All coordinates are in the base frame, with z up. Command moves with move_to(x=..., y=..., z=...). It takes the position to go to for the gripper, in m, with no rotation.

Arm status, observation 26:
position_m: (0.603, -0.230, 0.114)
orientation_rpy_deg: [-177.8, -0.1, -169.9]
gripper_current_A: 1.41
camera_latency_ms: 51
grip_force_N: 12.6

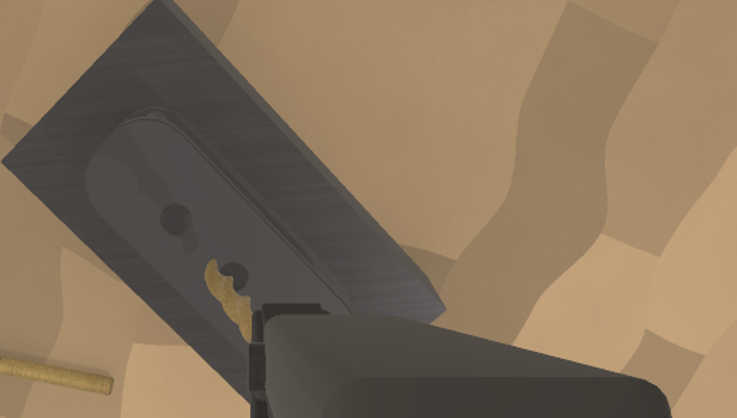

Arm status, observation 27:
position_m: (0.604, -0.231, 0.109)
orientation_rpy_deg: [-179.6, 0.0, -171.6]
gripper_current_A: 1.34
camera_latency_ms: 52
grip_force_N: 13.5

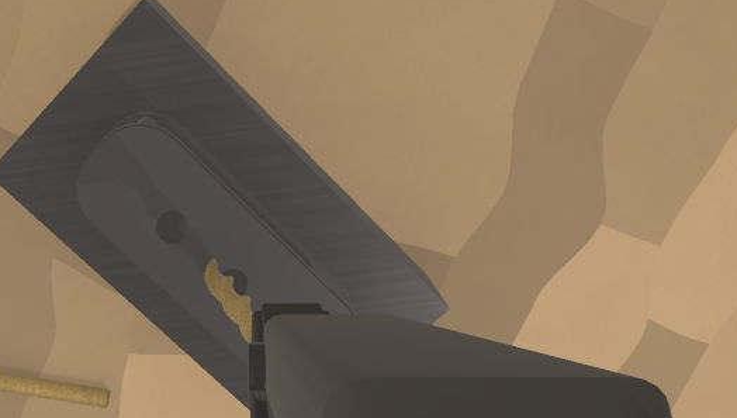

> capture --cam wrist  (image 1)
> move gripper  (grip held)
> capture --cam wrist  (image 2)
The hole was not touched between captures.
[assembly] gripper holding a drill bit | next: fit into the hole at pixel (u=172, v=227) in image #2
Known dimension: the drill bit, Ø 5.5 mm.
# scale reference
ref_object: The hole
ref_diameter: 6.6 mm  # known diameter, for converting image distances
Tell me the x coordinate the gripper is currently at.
0.604
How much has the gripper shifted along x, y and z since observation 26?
(0.001, -0.001, -0.005)
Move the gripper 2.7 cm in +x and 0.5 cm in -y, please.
move_to(x=0.631, y=-0.236, z=0.109)
